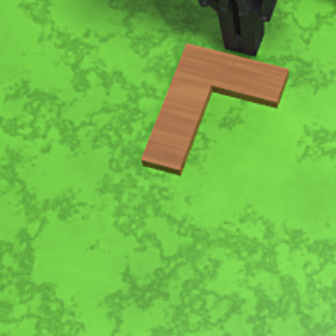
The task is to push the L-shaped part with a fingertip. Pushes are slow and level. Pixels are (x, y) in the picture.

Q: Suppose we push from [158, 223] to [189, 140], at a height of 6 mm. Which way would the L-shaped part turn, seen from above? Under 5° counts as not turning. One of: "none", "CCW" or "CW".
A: none
